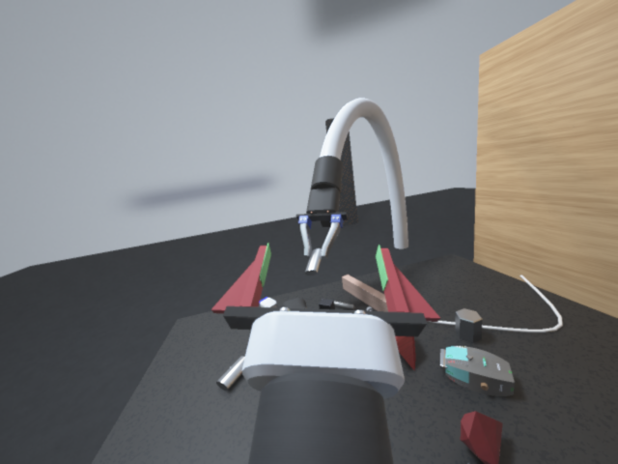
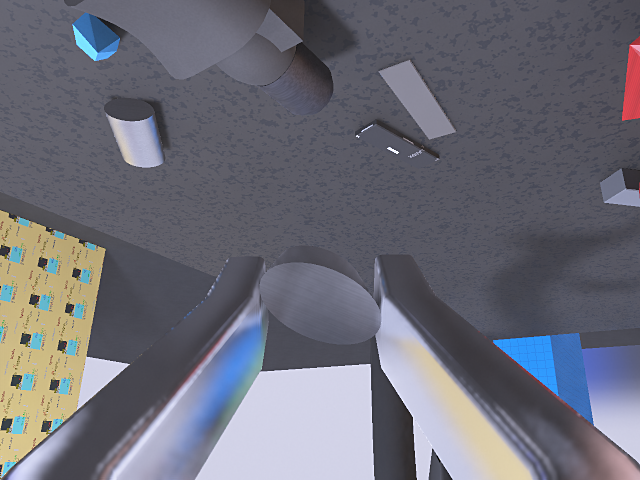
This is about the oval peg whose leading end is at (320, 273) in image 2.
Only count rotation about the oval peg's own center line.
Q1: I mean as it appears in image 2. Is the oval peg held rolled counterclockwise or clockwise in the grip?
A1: clockwise
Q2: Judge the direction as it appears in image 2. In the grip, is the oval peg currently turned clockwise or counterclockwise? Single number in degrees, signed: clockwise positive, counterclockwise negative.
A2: 23
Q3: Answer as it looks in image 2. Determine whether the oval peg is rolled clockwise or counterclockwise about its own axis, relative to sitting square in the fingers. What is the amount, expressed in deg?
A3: 23° clockwise
